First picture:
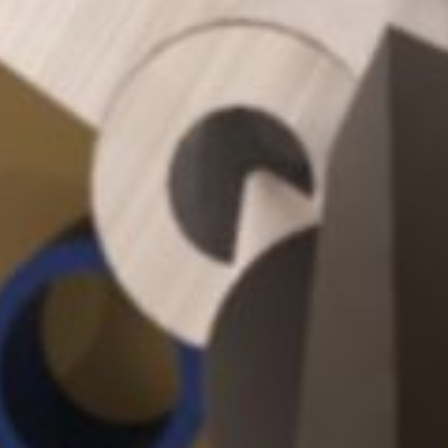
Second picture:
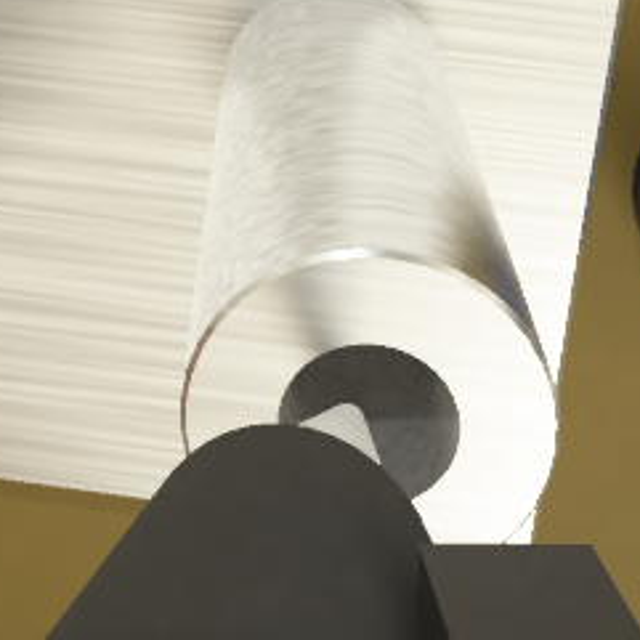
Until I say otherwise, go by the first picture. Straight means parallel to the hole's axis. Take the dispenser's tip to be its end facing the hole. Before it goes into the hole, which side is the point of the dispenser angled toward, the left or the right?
It's angled toward the left.
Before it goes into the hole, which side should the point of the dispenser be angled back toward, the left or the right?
It should be angled back toward the right.
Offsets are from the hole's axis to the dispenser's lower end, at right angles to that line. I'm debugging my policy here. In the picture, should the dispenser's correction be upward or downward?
Downward
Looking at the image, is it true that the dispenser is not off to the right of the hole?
No
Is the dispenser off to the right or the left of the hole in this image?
The right
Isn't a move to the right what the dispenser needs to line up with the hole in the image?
No
